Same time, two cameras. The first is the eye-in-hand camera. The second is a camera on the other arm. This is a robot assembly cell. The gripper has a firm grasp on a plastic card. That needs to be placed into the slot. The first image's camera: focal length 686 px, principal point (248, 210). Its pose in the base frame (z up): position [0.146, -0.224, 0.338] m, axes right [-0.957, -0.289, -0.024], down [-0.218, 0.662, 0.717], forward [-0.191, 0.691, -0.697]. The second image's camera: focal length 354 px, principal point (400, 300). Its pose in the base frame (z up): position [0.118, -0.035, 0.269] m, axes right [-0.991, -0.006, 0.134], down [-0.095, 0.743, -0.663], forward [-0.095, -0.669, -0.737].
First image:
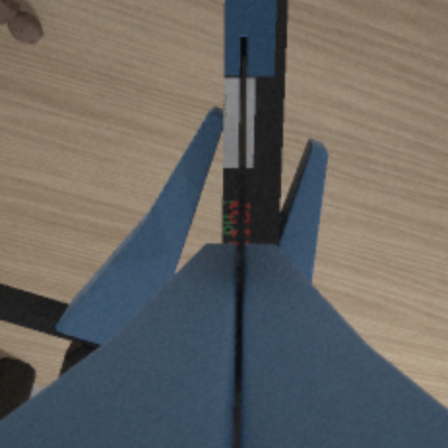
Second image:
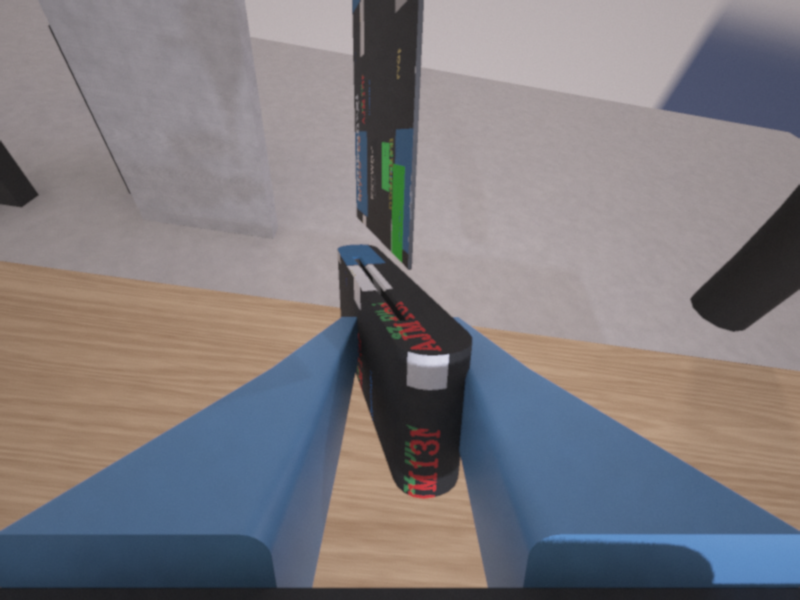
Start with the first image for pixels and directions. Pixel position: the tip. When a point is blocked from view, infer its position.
(242, 163)
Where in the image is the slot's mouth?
(241, 141)
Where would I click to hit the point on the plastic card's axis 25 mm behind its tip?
(241, 197)
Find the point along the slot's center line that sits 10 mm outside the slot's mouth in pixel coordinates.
(241, 150)
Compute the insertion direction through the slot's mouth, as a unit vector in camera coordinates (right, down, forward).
[0.00, -0.32, 0.95]
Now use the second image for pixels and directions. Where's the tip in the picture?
(377, 237)
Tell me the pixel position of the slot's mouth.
(374, 280)
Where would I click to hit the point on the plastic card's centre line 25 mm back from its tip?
(377, 135)
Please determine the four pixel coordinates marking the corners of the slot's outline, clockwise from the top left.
(354, 257), (359, 257), (407, 317), (399, 318)
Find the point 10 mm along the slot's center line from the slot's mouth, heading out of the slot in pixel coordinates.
(374, 247)
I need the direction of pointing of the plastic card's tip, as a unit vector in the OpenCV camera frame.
[-0.03, 0.91, 0.41]
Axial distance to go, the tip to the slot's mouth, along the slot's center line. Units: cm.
1.32 cm
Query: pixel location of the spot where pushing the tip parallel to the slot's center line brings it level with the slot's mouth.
(377, 283)
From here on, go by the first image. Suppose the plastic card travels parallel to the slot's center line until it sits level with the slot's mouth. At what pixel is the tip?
(242, 150)
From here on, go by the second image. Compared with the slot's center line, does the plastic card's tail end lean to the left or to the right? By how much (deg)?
Right, 1°
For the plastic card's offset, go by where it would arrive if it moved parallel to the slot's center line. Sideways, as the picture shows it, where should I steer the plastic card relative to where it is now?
Further left
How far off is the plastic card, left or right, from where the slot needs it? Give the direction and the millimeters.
0.9 mm right
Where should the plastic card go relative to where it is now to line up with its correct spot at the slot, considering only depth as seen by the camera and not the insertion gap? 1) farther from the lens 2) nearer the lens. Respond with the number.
1
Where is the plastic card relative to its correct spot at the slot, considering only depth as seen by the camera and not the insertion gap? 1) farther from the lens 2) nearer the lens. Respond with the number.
2
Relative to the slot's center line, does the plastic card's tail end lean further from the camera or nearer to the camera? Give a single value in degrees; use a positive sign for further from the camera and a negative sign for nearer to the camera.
-3
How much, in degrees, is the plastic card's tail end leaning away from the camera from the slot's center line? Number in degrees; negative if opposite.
-3
